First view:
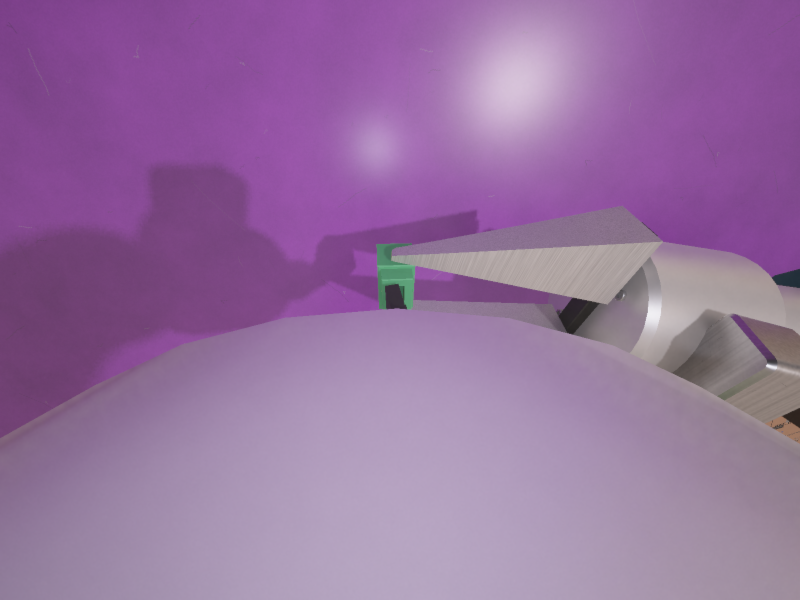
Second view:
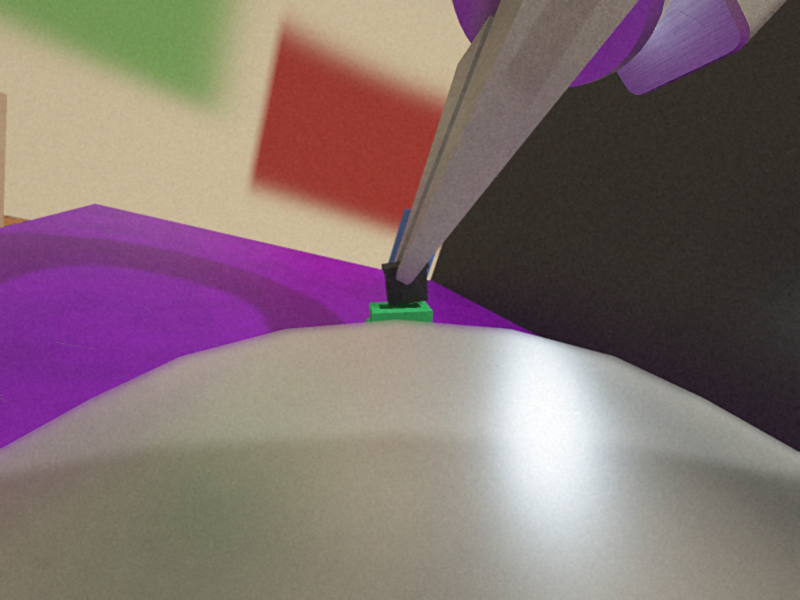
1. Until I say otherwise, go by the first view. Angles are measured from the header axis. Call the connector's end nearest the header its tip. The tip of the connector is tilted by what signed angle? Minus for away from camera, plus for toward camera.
+6.5°

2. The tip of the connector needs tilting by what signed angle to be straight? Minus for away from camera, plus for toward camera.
-6.5°

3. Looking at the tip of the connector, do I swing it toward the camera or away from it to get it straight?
Away

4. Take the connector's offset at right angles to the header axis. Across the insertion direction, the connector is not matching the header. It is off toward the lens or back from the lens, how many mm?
Toward the lens, 3.4 mm.

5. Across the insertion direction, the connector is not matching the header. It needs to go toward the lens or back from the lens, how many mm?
Back from the lens, 3.4 mm.

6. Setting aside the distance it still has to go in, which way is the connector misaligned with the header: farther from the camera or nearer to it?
Nearer

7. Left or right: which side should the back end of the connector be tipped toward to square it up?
Left

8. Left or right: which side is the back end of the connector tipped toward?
Right

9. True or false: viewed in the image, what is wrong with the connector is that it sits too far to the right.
False

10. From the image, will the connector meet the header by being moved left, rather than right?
No
